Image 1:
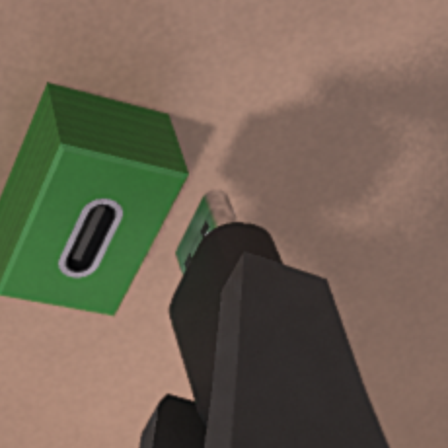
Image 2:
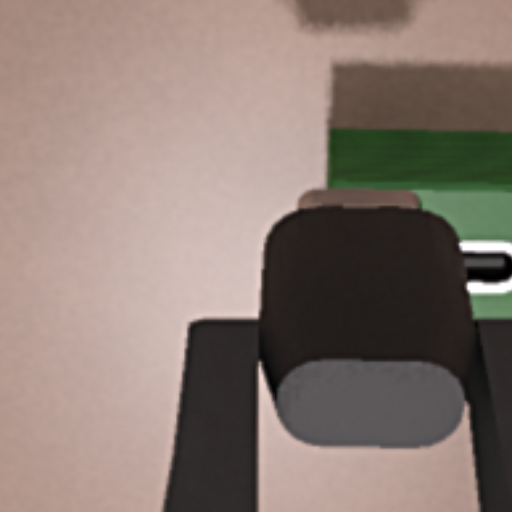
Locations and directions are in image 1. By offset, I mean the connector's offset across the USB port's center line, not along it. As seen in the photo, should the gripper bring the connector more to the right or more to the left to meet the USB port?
It should bring it more to the left.
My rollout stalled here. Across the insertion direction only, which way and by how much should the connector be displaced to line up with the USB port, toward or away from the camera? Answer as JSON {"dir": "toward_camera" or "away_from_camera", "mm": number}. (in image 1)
{"dir": "away_from_camera", "mm": 2.3}
